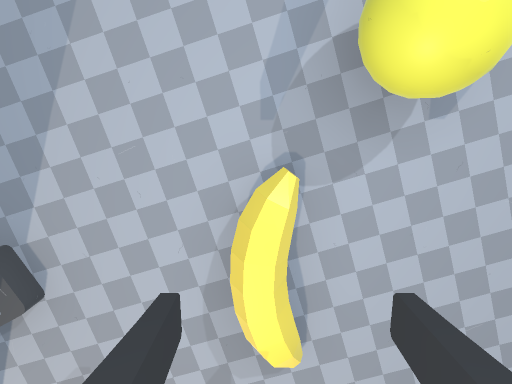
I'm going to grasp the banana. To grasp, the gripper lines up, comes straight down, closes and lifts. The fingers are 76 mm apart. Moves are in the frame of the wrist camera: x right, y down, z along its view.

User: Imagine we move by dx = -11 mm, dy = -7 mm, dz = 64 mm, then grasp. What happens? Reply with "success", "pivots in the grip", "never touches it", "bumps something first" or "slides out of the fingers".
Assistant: success
